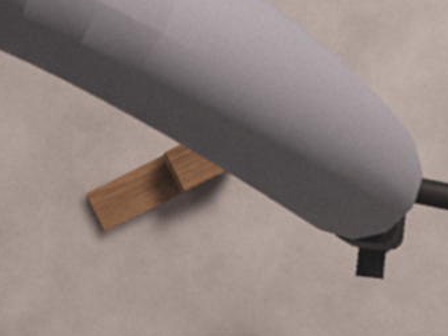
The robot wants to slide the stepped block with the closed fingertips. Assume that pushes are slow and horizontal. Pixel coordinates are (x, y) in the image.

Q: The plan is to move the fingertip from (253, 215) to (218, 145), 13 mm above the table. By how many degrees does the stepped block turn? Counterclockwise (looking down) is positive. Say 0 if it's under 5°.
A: 47
